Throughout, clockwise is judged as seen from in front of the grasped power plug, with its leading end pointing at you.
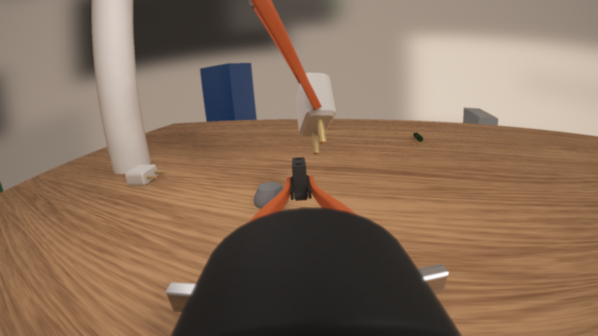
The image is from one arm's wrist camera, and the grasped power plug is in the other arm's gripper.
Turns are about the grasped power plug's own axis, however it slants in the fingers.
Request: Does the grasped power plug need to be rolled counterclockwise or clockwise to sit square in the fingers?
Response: Counterclockwise

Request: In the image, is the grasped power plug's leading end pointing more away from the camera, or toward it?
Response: Toward
